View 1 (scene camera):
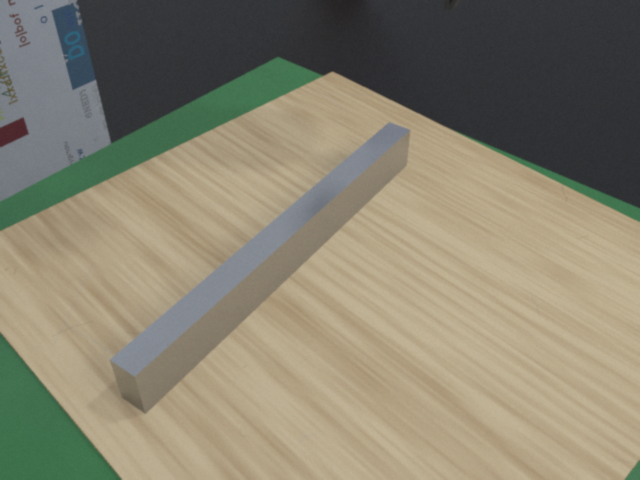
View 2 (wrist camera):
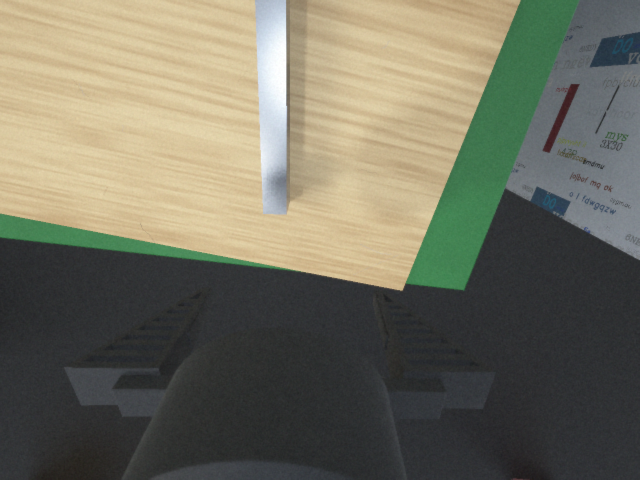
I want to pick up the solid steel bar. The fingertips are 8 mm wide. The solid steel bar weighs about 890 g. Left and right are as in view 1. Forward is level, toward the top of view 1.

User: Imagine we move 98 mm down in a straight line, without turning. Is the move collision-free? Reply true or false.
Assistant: true
